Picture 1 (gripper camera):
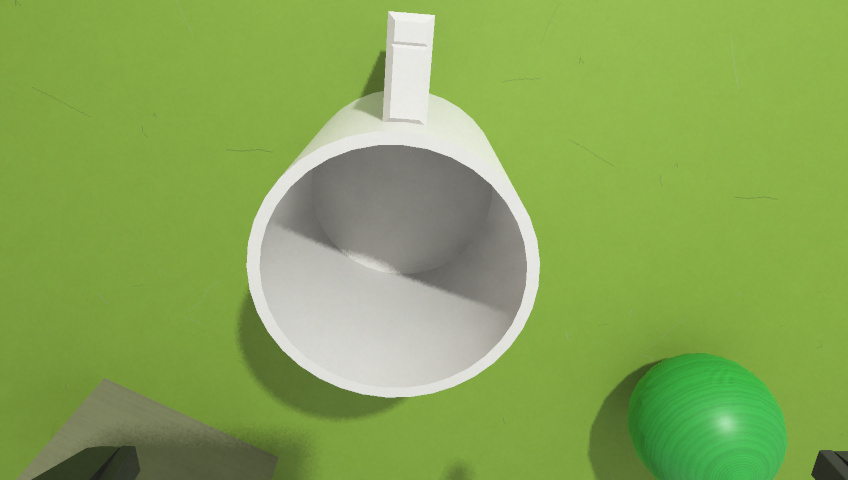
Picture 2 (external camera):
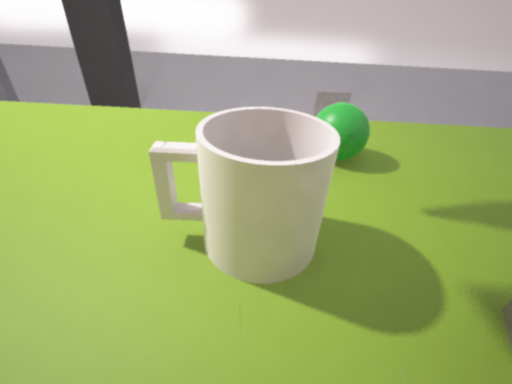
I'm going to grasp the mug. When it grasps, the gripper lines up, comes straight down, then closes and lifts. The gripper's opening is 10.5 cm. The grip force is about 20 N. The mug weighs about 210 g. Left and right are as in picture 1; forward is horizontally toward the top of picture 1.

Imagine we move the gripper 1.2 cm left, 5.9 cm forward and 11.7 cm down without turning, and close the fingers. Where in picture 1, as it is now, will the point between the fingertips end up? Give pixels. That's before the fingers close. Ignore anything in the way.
(408, 32)

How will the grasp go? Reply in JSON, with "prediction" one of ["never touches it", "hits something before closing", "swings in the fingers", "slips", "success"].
{"prediction": "success"}
